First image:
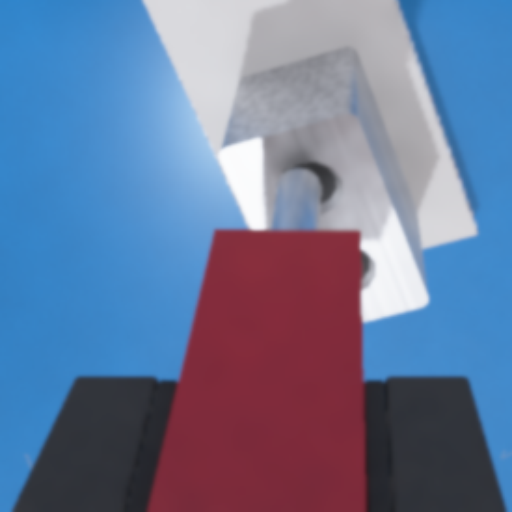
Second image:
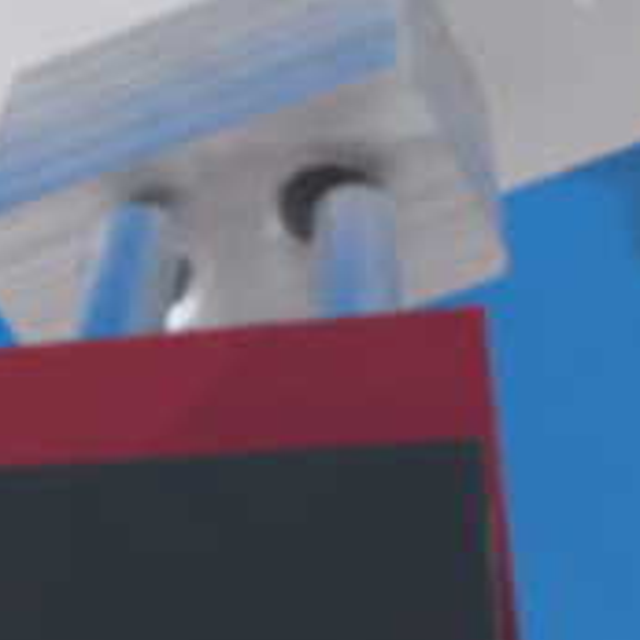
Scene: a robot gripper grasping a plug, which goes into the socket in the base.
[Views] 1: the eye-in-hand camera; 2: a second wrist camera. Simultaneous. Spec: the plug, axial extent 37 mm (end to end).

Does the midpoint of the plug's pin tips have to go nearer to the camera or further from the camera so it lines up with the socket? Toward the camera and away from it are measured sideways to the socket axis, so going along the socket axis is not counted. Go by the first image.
Further

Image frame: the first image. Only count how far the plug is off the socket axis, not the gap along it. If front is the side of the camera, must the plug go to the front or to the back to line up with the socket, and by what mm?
To the back, 1.1 mm.

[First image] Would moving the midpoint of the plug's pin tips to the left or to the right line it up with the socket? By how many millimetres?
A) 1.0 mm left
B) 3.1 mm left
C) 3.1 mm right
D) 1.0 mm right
C

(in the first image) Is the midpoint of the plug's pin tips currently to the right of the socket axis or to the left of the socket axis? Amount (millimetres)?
Left, 3.1 mm

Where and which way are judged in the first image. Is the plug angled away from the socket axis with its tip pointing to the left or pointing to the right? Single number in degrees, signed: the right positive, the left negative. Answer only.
0

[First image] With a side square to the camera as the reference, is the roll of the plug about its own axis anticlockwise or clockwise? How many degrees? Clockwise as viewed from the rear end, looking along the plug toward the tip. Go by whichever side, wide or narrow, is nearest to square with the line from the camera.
Anticlockwise, 5 degrees

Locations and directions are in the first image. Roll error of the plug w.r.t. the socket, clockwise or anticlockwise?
Clockwise

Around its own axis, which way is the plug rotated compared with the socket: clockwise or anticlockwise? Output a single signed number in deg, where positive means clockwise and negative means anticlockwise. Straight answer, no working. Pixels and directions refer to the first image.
19

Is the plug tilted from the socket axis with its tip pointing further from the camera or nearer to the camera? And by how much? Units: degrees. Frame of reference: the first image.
0 degrees
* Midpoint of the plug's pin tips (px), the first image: (300, 231)
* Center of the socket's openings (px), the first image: (327, 230)
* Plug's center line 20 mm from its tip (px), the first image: (282, 431)
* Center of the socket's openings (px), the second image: (233, 252)
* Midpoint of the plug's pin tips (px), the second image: (247, 228)
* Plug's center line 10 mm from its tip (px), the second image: (230, 394)
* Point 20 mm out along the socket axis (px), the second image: (189, 636)
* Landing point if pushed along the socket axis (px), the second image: (249, 208)
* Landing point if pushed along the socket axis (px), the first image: (300, 221)
